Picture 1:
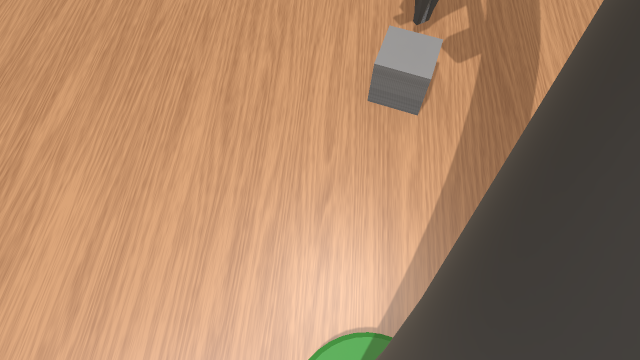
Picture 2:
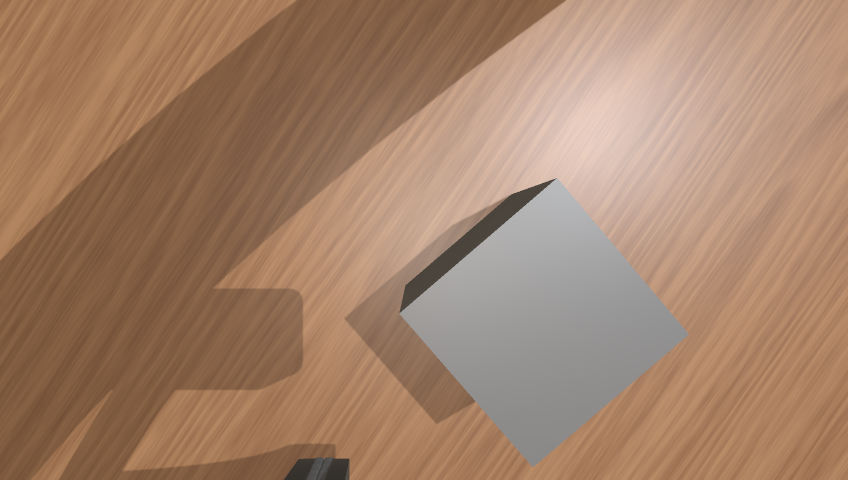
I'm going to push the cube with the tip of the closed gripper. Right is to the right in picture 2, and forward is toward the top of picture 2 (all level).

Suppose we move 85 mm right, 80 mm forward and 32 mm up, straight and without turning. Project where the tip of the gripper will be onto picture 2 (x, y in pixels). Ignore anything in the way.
[710, 162]

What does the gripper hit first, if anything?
The cube
